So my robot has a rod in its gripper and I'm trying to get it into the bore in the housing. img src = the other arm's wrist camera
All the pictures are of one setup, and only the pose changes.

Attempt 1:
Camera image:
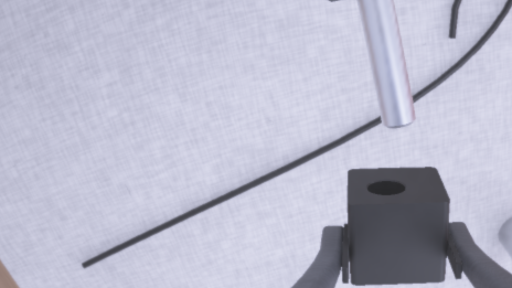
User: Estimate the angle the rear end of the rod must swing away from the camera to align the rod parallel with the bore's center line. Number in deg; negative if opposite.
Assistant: -0.7

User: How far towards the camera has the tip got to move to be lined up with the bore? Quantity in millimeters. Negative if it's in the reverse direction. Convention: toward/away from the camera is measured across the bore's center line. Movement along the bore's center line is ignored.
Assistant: -3.0

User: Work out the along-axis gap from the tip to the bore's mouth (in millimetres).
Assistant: 21.9

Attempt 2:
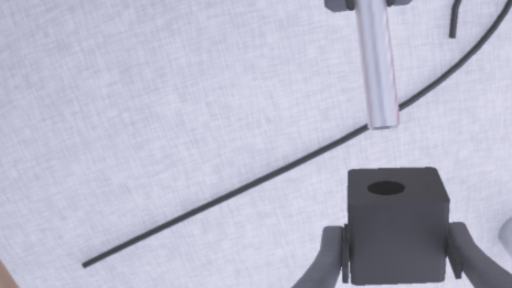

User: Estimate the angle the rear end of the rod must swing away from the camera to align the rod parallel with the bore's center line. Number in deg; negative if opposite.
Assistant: -14.8

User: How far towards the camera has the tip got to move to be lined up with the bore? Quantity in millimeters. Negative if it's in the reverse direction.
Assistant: 4.6

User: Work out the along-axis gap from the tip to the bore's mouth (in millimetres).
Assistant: 18.2
